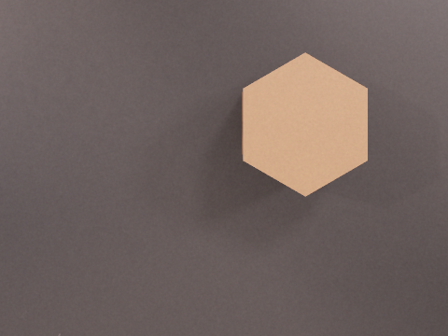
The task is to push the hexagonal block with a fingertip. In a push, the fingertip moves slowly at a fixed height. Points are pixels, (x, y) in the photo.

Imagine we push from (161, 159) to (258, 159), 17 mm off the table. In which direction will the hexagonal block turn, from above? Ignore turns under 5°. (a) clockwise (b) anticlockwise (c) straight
b
